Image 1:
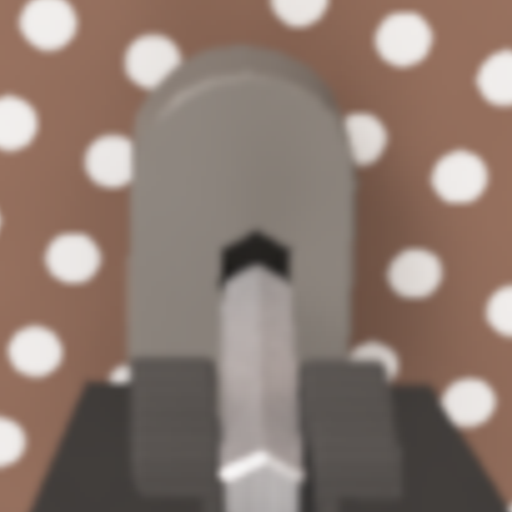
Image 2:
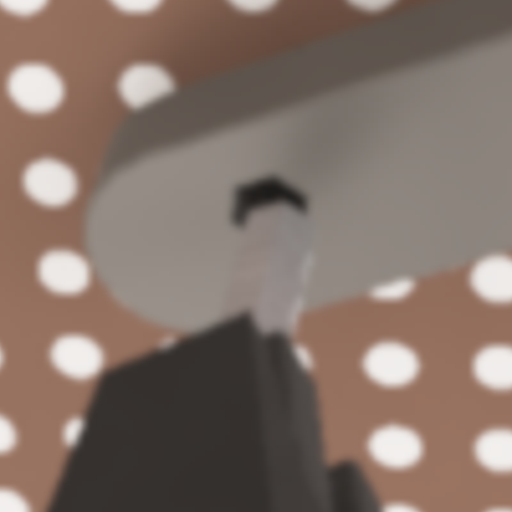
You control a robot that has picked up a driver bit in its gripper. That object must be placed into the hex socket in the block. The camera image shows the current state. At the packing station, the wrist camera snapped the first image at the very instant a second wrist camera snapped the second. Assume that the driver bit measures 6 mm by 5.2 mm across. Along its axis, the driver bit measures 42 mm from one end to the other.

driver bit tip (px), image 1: (256, 299)
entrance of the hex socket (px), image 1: (255, 268)
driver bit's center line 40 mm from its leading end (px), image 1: (261, 488)
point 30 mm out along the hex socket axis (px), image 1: (279, 416)
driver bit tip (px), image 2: (281, 228)
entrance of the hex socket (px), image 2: (269, 210)
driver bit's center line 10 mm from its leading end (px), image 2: (260, 312)
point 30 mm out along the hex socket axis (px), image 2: (211, 457)
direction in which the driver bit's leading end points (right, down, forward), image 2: [0.22, -0.66, 0.72]
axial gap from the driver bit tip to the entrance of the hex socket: 3 mm
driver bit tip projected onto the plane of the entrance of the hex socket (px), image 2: (286, 205)
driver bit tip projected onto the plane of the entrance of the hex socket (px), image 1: (254, 285)
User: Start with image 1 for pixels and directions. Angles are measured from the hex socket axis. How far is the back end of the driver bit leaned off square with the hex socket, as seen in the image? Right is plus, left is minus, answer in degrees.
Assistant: -2°
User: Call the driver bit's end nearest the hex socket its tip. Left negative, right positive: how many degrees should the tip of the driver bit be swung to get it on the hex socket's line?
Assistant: -2°
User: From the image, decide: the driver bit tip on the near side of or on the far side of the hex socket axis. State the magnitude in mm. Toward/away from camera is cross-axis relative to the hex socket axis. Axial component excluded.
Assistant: far side, 1 mm
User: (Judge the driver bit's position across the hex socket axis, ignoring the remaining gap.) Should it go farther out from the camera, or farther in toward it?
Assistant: Farther in toward the camera, 1 mm.
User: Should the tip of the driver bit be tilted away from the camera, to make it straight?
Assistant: No
